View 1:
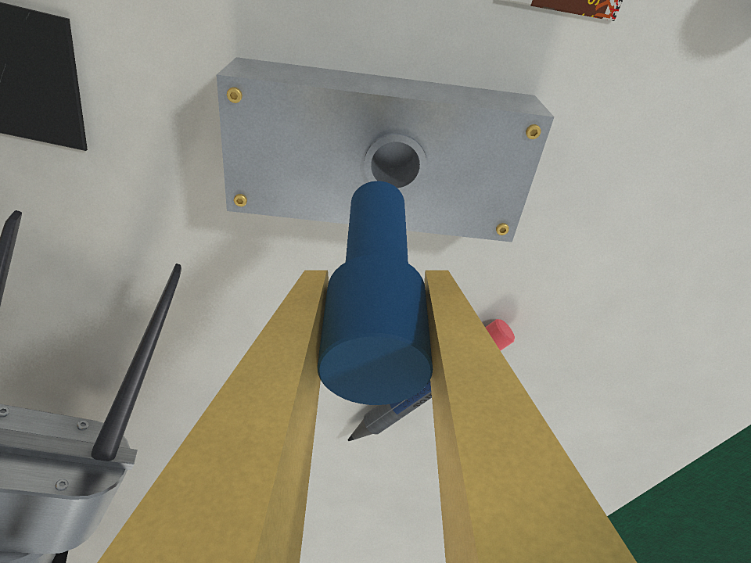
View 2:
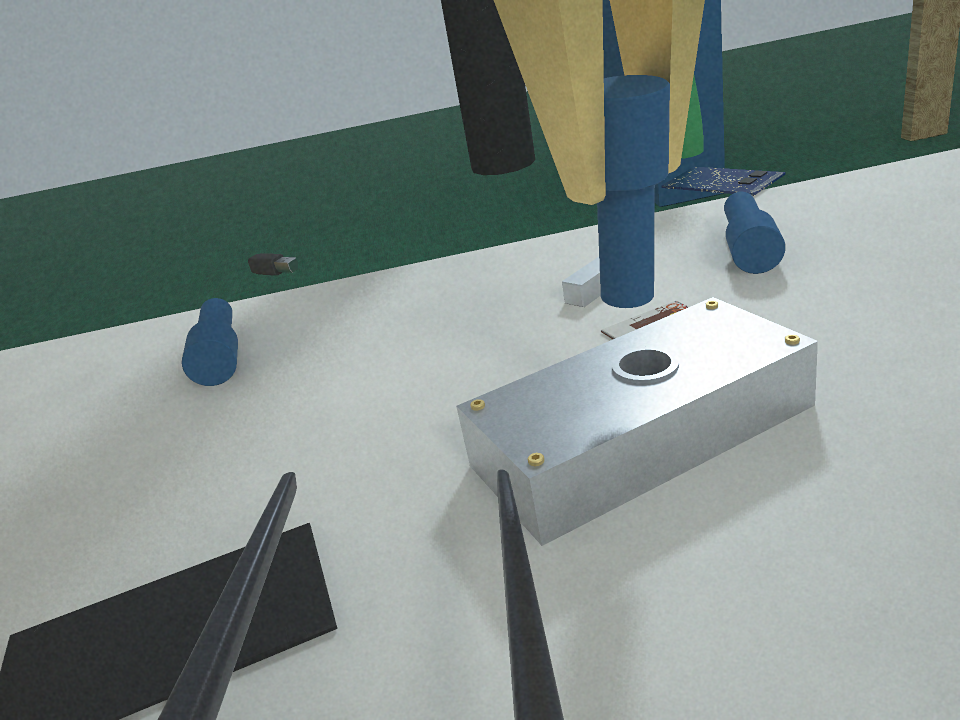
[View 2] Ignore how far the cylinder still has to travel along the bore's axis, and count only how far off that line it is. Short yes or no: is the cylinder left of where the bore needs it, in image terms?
Yes
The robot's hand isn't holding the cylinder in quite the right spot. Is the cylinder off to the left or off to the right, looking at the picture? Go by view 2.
It's off to the left.
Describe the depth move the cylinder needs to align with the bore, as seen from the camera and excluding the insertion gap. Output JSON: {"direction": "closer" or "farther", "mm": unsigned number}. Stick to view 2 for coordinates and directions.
{"direction": "farther", "mm": 5}
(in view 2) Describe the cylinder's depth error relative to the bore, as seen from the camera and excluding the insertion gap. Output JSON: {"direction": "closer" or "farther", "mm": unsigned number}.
{"direction": "closer", "mm": 5}
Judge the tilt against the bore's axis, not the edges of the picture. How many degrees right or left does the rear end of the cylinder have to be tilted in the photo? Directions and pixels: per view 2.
4° left.
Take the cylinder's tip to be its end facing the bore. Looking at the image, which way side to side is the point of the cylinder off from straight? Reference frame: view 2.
Left
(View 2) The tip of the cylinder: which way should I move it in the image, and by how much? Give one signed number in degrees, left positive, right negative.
-4°
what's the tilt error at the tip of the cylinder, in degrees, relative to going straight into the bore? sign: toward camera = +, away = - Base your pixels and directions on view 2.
-4°
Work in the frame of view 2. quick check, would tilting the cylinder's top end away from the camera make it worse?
no
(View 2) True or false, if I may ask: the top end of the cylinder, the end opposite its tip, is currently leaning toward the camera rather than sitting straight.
True
